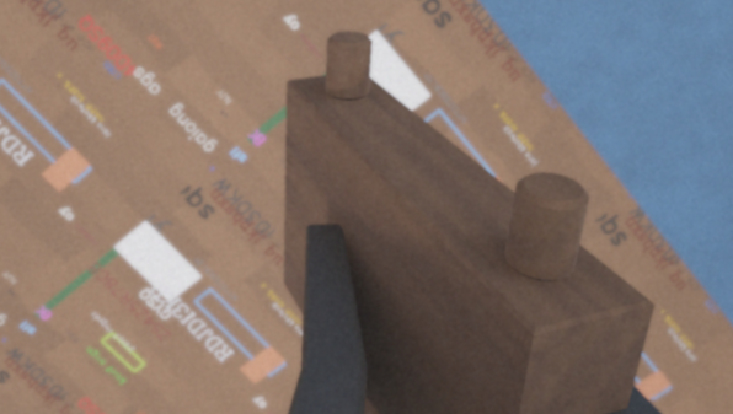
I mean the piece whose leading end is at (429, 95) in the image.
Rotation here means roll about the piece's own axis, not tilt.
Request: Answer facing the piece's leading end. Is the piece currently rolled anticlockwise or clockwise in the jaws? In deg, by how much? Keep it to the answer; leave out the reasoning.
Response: 19 degrees anticlockwise
